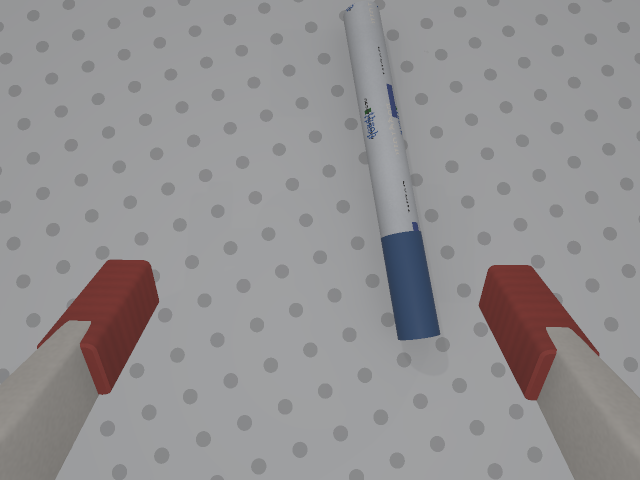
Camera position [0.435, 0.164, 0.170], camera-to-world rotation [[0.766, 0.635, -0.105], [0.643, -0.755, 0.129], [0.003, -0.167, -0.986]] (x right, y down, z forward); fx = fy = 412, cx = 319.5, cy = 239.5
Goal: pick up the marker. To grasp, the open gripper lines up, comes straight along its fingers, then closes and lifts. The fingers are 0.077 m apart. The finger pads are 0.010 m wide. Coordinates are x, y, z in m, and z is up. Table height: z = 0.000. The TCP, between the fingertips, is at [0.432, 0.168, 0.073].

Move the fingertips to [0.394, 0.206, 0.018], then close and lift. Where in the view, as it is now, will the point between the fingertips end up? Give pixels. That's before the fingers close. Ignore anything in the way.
[306, 156]

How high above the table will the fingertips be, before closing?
0.018 m

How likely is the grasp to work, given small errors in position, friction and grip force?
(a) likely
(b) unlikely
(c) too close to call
b

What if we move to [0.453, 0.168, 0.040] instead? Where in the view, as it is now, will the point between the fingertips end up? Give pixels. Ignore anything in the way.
[371, 335]
